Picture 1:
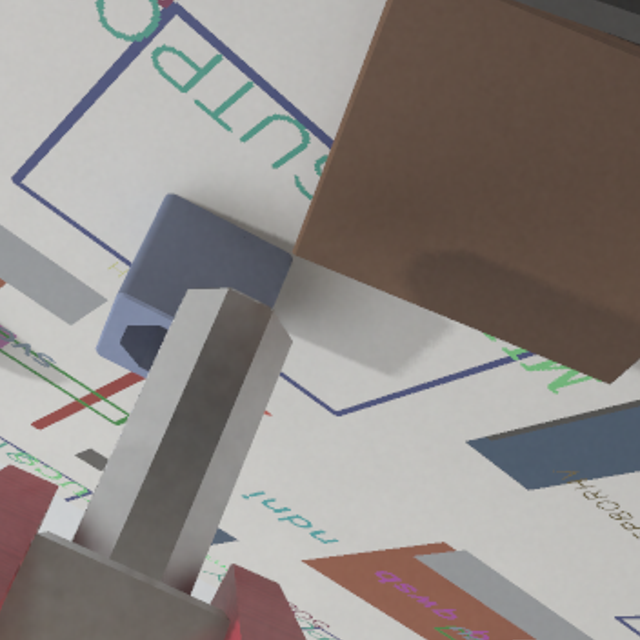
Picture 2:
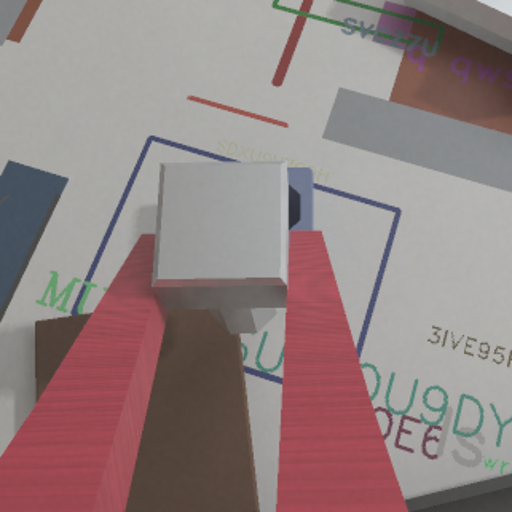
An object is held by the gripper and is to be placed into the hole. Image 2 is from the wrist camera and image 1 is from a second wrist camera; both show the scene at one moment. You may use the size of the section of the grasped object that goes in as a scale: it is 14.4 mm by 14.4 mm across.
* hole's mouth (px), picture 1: [168, 356]
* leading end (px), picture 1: [236, 321]
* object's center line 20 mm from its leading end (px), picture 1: [177, 456]
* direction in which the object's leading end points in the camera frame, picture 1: [0.35, -0.86, 0.36]
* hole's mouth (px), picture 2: [269, 207]
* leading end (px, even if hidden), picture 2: [244, 301]
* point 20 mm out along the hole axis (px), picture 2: [265, 175]
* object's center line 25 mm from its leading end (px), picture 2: [235, 270]
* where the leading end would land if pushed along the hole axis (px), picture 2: [245, 305]
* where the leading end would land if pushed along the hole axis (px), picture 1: [245, 299]
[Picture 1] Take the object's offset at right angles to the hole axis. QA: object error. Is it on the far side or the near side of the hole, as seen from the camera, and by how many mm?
Near side, 23.1 mm
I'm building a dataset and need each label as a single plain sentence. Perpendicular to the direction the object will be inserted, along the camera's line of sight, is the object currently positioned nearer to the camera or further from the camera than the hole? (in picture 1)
It is positioned nearer to the camera.
